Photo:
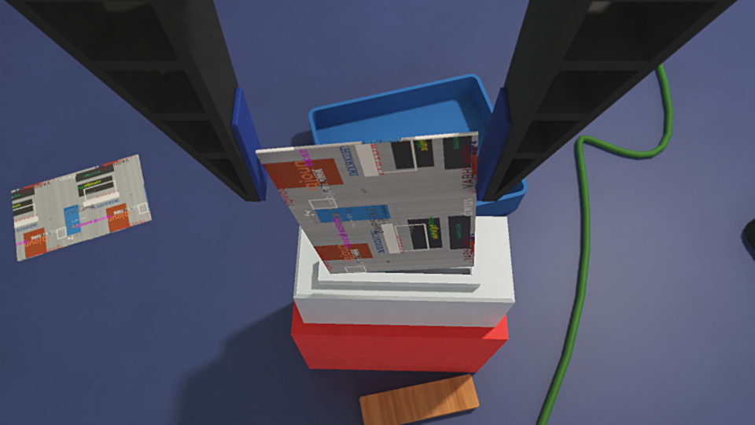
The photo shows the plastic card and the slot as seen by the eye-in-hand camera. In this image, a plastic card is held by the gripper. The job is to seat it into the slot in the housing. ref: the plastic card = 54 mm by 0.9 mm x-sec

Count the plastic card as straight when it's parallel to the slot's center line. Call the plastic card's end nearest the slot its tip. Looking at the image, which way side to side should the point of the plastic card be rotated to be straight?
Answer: Left
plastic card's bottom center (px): (400,269)
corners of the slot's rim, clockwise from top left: (328,264), (470,267), (470,274), (328,271)
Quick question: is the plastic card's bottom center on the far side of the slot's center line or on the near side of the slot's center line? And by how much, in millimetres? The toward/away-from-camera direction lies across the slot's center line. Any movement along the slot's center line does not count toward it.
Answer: near side, 3.6 mm
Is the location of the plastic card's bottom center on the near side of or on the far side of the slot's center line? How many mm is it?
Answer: near side, 3.6 mm
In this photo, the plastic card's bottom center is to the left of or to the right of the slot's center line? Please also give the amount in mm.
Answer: right, 0.6 mm
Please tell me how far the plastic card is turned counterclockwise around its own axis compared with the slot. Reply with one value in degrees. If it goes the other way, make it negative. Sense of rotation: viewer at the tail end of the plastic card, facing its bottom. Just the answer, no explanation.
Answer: +1
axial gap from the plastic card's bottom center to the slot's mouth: 10.1 mm
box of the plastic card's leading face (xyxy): [333, 264, 470, 274]
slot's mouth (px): (399,269)
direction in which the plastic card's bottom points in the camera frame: [0.15, 0.45, 0.88]
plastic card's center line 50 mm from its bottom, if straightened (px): (409,211)
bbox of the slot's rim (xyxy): [328, 264, 470, 274]
